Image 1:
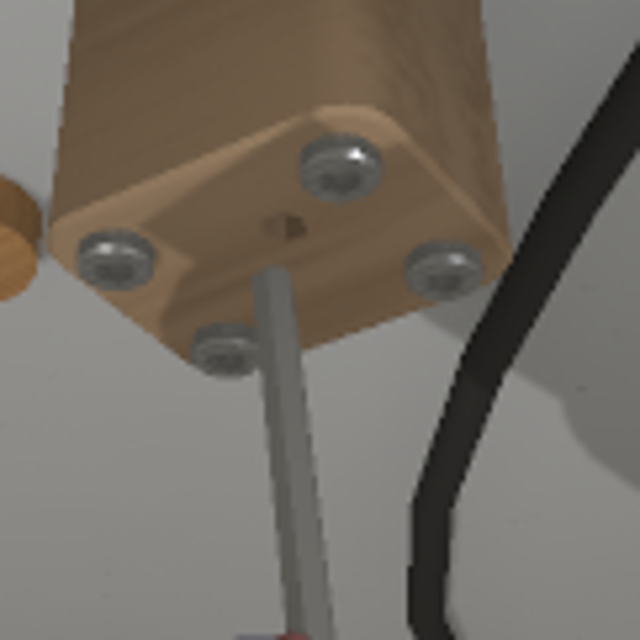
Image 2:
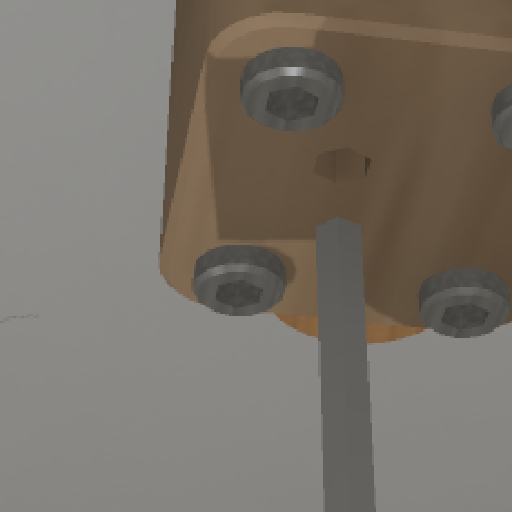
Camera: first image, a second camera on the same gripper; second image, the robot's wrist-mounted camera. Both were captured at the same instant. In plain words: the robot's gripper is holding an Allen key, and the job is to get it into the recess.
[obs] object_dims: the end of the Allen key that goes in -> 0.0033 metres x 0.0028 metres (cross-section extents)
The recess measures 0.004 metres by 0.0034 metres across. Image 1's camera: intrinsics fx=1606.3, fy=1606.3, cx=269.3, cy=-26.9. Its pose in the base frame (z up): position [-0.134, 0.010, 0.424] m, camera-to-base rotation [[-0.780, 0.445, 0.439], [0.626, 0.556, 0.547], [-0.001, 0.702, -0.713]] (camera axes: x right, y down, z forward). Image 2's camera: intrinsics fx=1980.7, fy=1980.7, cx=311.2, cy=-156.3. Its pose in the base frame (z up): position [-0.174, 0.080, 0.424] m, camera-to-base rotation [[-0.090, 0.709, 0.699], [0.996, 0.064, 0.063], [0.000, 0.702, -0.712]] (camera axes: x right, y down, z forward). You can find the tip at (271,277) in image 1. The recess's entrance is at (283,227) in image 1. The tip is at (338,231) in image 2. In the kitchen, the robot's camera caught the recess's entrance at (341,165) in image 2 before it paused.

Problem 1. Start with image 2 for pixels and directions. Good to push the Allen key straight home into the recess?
Not yet. Swing the Allen key's rear end 6 degrees to the far side, pivoting on its tip. Turn it 12 degrees clockwise, as seen from its rear end. Move the Allen key 1.1 mm to the near side. Then push it straight in.
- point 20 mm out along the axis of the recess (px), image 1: (285,459)
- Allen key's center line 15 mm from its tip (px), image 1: (290,448)
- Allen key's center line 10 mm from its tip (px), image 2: (343,363)
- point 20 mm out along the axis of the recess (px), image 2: (345,451)
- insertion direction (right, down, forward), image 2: [0.00, -0.70, 0.71]
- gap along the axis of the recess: 4.3 mm
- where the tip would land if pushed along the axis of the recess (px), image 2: (337,175)
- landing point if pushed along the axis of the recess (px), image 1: (271,231)
